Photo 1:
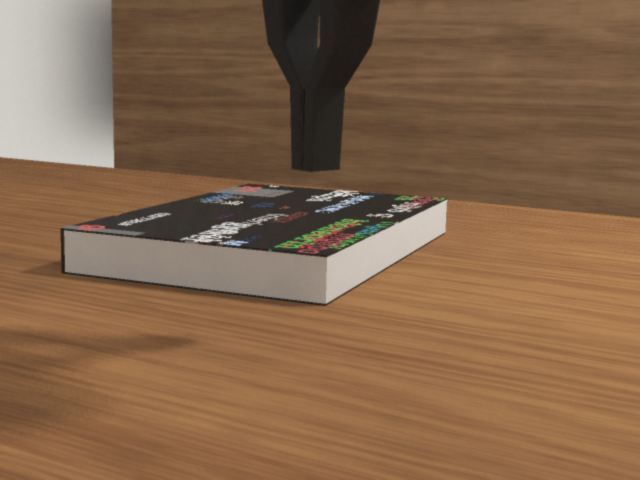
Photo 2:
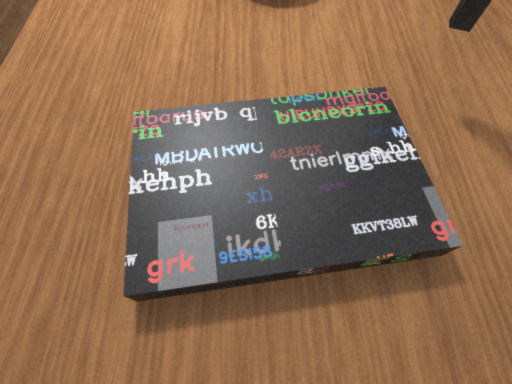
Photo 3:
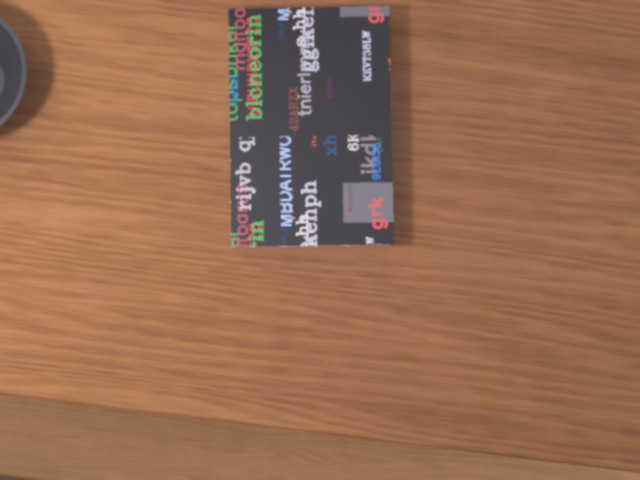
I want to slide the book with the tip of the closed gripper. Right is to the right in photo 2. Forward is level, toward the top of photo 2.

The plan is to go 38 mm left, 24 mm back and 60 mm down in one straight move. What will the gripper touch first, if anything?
The book
